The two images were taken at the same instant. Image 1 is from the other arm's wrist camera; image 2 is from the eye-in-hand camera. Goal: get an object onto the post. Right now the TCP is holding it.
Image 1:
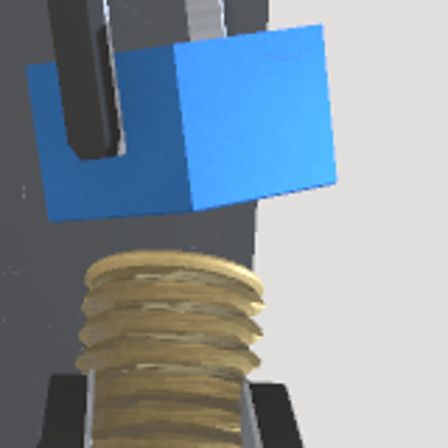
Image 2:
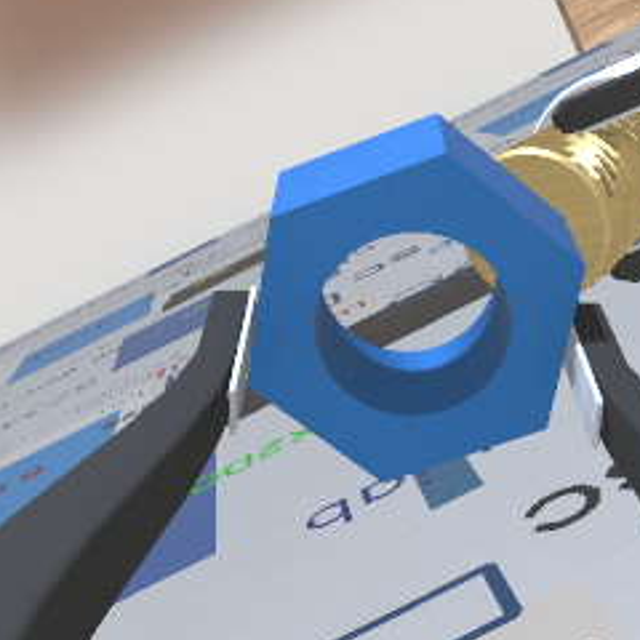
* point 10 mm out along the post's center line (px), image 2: (497, 252)
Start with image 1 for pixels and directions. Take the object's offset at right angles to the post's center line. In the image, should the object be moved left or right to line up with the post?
Left
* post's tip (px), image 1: (174, 277)
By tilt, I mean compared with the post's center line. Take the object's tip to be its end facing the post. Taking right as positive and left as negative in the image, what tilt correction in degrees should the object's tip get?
-12°
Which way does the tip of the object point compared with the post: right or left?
Right
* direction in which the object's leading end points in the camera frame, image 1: [0.14, 0.95, 0.27]
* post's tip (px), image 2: (531, 229)
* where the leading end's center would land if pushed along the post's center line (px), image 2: (456, 240)
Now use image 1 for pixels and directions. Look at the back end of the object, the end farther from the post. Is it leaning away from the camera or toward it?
Toward it
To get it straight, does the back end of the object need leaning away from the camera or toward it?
Away from the camera
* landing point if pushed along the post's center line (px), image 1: (182, 304)
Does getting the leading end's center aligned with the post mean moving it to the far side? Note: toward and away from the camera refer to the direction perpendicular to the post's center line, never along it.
no
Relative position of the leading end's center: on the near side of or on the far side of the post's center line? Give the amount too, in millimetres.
far side, 10 mm
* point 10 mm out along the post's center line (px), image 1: (182, 189)
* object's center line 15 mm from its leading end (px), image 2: (412, 319)
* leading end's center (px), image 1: (190, 195)
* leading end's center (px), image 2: (407, 270)
